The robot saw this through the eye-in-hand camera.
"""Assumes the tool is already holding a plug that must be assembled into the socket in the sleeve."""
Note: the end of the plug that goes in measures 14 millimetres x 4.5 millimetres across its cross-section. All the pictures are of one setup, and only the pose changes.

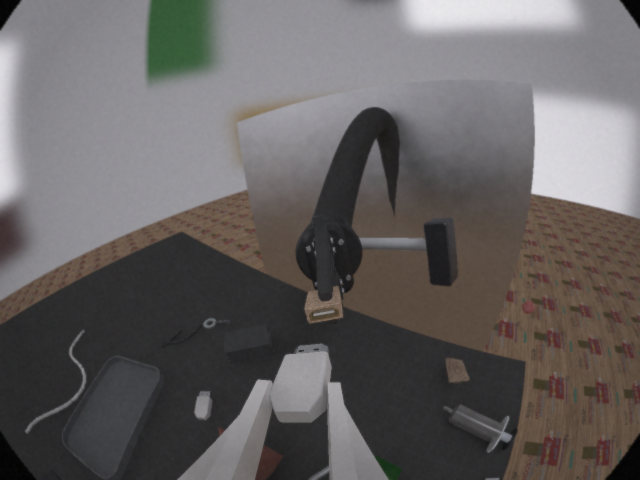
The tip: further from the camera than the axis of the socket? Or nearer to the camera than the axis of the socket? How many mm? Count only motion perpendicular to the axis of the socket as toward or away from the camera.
further, 1.6 mm
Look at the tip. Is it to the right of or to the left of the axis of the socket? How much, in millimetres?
left, 4.3 mm
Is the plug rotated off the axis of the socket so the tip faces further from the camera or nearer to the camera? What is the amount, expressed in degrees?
further, 2°
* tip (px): [311, 348]
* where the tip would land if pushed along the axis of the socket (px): [315, 315]
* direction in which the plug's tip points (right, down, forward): [0.11, -0.11, 0.99]

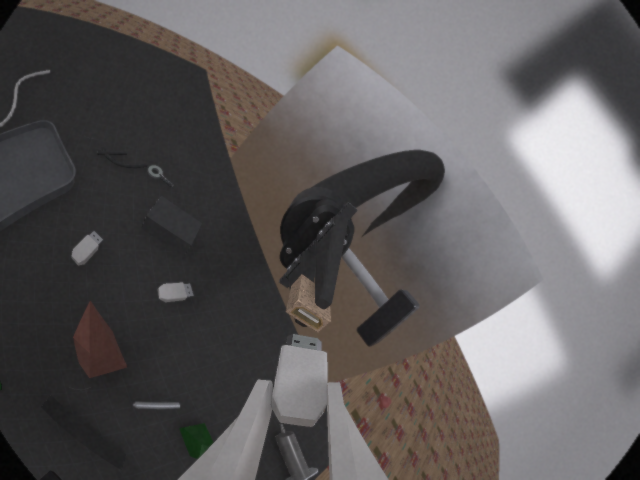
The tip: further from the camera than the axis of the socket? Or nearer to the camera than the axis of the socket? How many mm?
further, 1.4 mm
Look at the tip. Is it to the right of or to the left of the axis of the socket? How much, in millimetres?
left, 1.0 mm
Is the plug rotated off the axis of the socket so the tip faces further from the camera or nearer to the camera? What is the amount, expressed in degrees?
0°
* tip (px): [304, 339]
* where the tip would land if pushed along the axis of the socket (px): [306, 319]
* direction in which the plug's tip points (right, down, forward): [0.01, -0.31, 0.95]

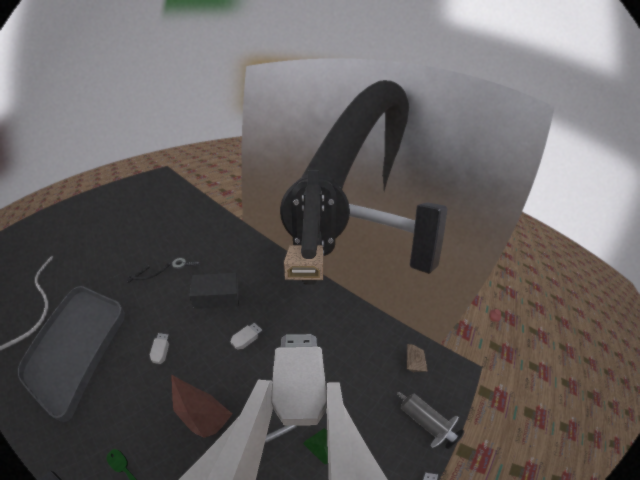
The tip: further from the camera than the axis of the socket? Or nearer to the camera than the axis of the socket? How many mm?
further, 14.9 mm
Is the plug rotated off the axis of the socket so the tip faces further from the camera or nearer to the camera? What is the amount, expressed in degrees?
nearer, 2°
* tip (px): [298, 337]
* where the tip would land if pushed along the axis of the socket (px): [303, 297]
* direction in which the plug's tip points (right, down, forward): [-0.07, -0.34, 0.94]

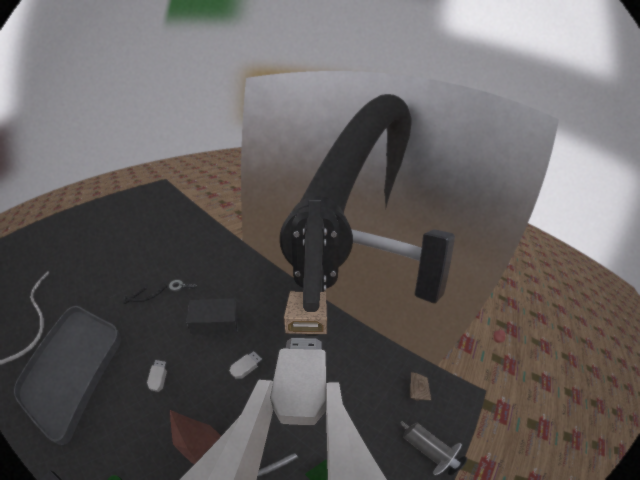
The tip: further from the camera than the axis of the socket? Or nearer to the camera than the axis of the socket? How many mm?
0.0 mm
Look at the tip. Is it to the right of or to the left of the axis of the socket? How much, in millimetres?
left, 0.1 mm
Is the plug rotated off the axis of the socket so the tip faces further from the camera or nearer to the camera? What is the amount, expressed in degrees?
0°
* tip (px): [304, 341]
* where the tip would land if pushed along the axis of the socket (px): [305, 326]
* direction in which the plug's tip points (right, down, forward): [0.00, -0.25, 0.97]

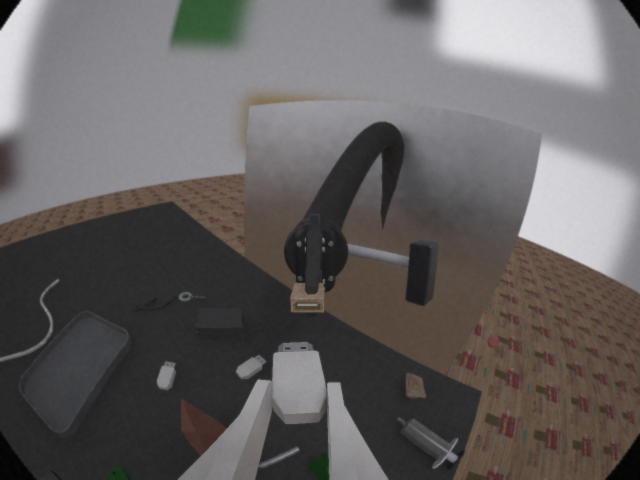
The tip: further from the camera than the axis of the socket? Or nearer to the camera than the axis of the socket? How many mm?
further, 0.6 mm
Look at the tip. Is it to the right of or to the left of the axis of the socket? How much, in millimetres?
left, 2.8 mm
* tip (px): [295, 346]
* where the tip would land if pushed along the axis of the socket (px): [302, 305]
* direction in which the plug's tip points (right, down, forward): [-0.14, -0.16, 0.98]

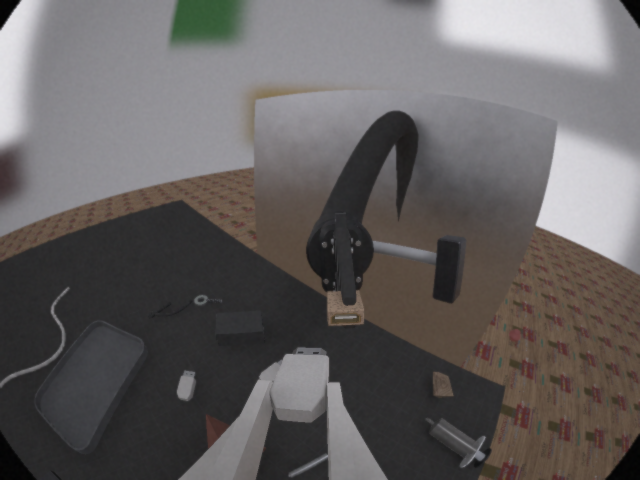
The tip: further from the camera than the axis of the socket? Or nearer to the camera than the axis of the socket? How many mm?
further, 0.8 mm
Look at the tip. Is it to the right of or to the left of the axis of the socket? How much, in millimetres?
left, 16.5 mm
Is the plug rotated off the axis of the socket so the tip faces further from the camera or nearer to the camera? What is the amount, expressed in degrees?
further, 8°
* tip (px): [309, 351]
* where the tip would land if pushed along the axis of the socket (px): [313, 319]
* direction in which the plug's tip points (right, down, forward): [0.08, -0.04, 1.00]
